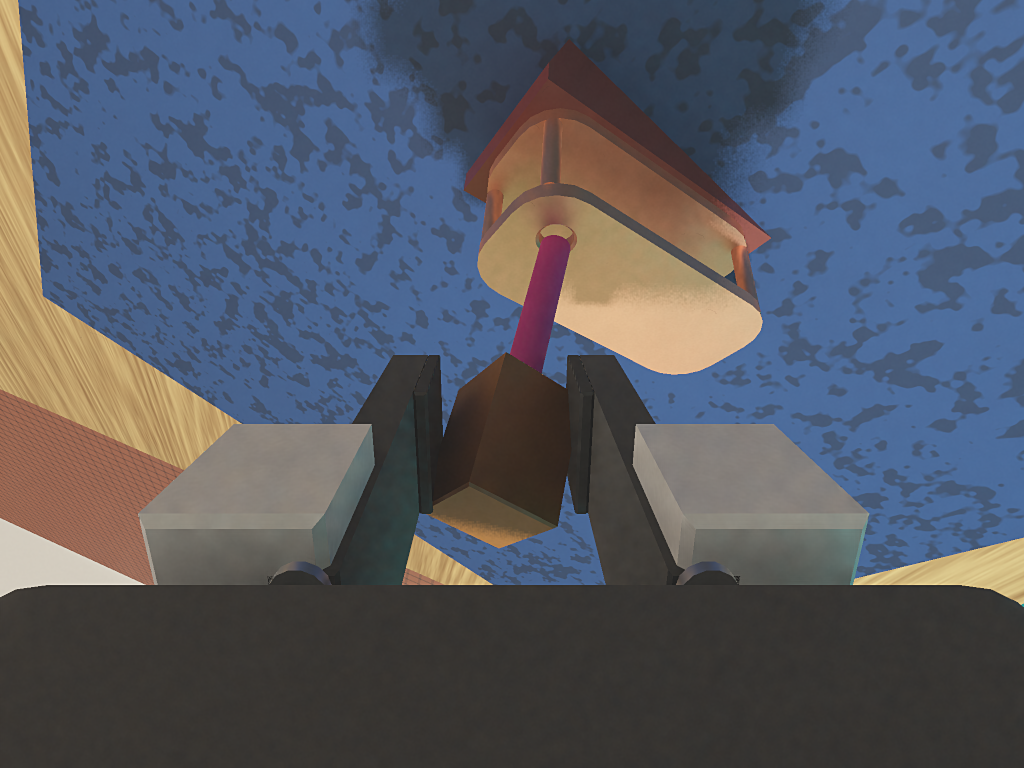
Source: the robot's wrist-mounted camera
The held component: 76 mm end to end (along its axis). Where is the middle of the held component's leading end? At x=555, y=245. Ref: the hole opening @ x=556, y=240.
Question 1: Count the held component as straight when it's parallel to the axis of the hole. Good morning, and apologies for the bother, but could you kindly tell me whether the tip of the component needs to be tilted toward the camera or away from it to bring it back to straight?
Toward
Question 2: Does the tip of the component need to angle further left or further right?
Further left
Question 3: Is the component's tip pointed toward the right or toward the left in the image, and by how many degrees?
Toward the right, 8.3°
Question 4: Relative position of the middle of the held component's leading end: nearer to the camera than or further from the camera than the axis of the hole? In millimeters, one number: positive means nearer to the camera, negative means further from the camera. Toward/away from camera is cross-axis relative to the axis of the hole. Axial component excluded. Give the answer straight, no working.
-0.4
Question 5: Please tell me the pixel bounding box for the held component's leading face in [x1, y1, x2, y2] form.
[542, 235, 568, 255]
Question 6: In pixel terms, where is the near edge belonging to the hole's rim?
x=556, y=226
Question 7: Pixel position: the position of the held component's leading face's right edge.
x=568, y=247
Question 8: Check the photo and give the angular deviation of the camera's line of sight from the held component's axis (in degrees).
40.8°
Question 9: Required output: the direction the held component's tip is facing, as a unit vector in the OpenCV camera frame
[0.22, -0.79, 0.58]
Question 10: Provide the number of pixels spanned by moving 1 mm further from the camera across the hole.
3.0
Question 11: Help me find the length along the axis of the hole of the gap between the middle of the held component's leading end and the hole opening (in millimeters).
1.6 mm
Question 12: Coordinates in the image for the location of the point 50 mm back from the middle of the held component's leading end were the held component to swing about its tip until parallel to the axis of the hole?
x=549, y=413
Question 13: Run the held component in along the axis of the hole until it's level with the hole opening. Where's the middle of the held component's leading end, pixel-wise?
x=555, y=241
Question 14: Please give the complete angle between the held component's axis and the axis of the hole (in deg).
8.8°
